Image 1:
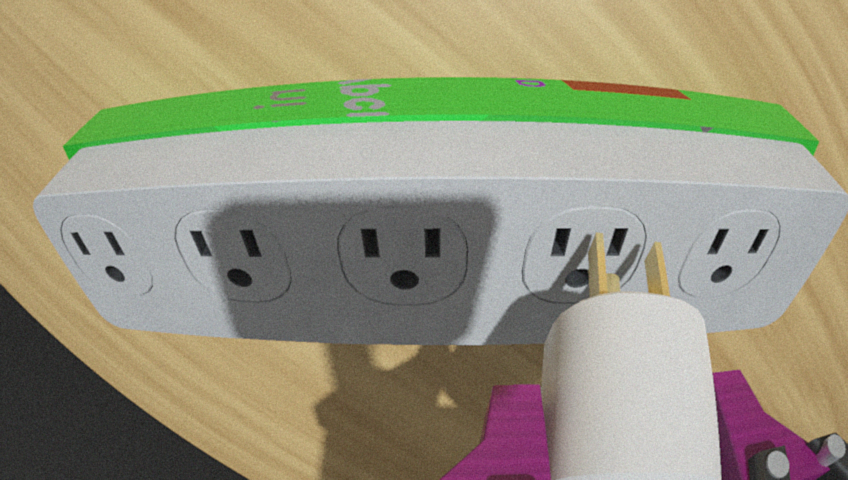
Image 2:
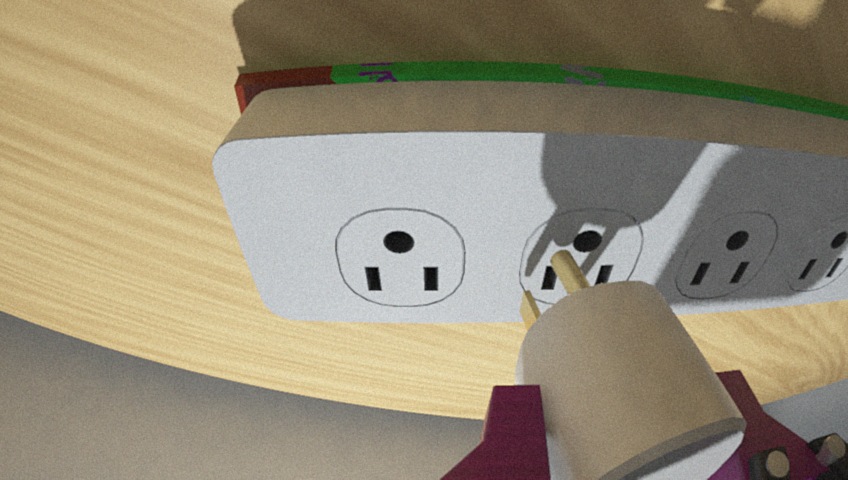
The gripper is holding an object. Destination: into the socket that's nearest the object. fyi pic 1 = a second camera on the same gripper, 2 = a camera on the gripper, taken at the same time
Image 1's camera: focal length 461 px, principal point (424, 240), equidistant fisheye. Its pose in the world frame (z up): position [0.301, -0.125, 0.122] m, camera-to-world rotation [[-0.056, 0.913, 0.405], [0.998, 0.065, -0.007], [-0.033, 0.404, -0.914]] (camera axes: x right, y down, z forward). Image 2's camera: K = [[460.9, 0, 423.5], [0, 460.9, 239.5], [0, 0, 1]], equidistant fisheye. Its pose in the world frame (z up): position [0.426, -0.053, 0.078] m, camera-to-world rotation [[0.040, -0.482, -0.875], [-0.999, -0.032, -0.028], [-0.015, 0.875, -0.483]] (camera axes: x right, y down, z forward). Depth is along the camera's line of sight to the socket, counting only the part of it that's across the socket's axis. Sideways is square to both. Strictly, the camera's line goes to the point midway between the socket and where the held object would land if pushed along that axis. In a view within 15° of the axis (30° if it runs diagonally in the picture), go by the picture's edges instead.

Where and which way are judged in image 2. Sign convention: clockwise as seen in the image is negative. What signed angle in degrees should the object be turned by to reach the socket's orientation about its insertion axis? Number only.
2

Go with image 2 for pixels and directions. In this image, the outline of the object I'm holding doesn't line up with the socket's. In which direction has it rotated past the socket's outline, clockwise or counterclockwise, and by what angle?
Clockwise, 2°.

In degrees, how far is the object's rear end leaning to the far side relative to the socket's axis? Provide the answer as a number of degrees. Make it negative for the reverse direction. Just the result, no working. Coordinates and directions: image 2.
-2

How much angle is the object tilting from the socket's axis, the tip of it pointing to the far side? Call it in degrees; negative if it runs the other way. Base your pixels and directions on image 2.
+2

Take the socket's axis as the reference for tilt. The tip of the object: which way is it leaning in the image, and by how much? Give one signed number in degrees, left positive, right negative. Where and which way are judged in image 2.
11°

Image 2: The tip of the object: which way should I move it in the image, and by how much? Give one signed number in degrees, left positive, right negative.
-11°

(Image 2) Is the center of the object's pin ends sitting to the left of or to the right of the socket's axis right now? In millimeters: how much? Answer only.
Left, 7 mm
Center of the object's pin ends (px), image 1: (616, 261)
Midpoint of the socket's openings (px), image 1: (584, 259)
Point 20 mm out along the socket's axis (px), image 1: (605, 334)
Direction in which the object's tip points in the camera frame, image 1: [0.19, -0.74, 0.64]
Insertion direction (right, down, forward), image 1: [0.03, -0.67, 0.74]
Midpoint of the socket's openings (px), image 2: (581, 261)
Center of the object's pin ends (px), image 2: (555, 278)
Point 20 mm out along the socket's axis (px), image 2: (602, 336)
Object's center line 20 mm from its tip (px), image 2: (591, 348)
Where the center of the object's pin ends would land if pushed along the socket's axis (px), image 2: (552, 269)
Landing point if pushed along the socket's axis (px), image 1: (613, 252)

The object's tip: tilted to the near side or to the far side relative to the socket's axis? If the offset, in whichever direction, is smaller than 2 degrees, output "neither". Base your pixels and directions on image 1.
neither

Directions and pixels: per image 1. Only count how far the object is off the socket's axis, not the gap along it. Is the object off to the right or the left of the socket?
It's off to the right.

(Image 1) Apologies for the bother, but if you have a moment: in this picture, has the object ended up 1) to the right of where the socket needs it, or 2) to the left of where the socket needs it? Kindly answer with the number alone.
1
